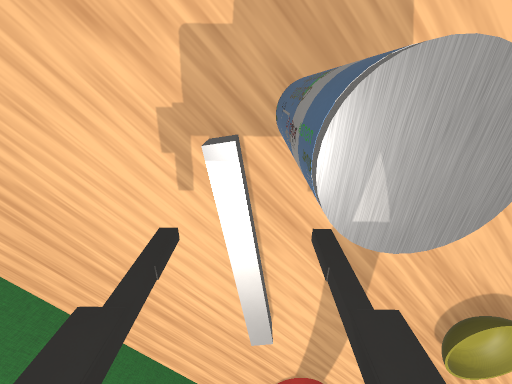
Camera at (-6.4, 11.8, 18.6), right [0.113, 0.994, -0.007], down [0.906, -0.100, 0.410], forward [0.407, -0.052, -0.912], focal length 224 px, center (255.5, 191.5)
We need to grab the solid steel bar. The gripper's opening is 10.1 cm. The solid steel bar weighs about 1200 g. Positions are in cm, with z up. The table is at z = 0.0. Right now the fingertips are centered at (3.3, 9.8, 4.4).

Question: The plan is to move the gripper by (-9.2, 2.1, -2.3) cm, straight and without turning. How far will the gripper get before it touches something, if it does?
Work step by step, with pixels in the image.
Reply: Path of the gripper's tip: (245, 233) to (259, 99)
Height above the table: 4.4 cm to 2.1 cm
After 5.4 cm, a finger hits the can at (383, 206).
Answer: About 5.4 cm
